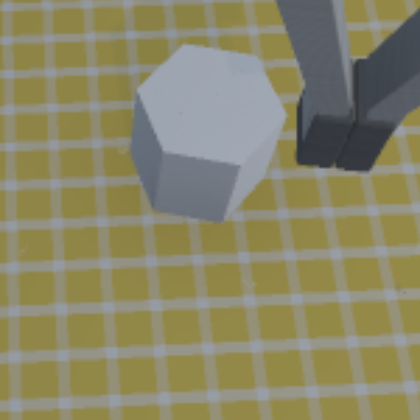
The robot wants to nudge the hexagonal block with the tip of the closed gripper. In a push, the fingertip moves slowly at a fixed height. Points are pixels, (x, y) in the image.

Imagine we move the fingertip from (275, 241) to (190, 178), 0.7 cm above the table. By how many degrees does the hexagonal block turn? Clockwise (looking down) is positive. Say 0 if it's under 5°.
46

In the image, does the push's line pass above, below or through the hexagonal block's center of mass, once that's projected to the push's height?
Below it

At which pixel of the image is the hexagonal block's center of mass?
(203, 135)

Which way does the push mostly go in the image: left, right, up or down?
left
